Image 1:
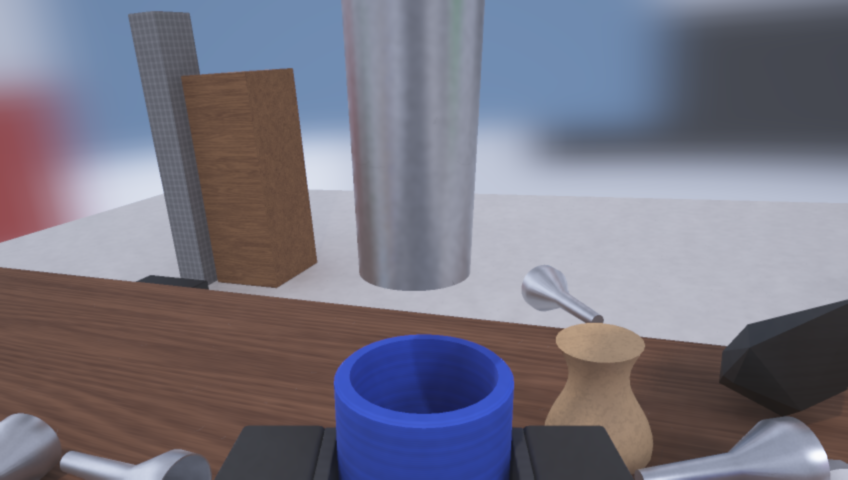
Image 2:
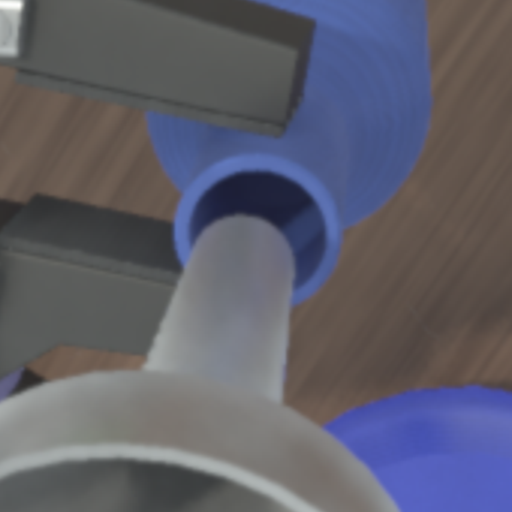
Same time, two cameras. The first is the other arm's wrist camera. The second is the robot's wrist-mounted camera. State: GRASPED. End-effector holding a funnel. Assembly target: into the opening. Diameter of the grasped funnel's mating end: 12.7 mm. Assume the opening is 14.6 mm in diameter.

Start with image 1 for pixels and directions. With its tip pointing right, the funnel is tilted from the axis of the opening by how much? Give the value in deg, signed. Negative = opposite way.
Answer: 0
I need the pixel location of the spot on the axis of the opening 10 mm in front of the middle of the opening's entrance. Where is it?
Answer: x=423, y=276
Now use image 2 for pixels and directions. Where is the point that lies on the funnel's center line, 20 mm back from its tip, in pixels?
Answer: x=222, y=345
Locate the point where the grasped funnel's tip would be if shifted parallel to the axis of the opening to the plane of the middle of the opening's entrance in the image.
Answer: x=251, y=227
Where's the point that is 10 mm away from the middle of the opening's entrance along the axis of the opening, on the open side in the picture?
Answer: x=250, y=270
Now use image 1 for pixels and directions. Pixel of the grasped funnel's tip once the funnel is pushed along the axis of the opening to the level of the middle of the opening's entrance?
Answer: x=415, y=376
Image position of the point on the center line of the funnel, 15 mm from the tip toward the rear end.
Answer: x=413, y=102
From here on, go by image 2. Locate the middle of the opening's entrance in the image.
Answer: x=257, y=235
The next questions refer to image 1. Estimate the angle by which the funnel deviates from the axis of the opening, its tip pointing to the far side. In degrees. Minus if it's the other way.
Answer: 0
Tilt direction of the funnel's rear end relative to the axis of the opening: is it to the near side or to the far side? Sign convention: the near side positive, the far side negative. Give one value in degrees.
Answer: 0
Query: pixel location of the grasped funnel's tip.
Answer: x=414, y=270
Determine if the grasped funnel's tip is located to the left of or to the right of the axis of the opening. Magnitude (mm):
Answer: 0.8 mm left
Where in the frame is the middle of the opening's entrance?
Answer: x=423, y=371
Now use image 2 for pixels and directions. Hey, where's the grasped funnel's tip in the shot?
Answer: x=242, y=264
